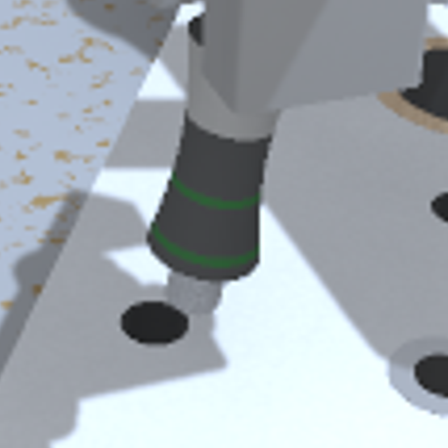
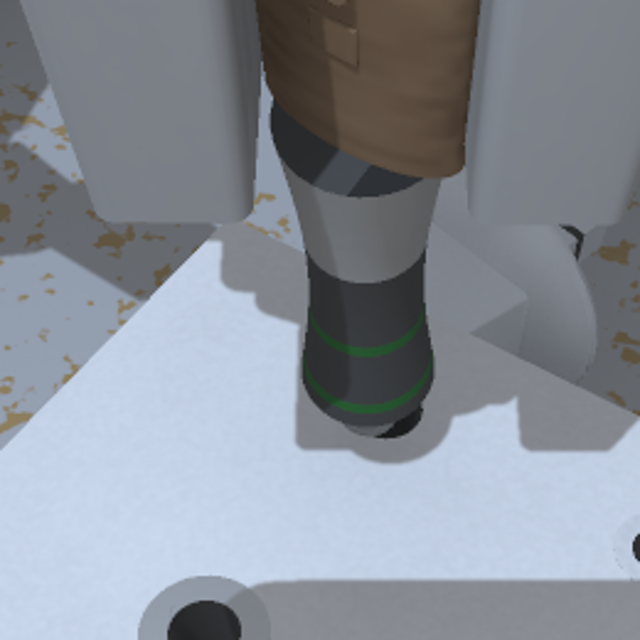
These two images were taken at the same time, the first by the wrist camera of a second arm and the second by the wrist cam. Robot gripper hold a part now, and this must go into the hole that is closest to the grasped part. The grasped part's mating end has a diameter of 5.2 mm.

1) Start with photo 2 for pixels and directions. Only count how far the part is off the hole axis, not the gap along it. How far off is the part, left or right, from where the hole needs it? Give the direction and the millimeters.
1.5 mm left

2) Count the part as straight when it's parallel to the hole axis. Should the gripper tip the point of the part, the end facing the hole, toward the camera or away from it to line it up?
Toward the camera

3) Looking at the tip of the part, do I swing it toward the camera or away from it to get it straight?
Toward

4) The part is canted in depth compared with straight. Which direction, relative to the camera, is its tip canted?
Away from the camera

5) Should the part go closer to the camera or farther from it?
Farther
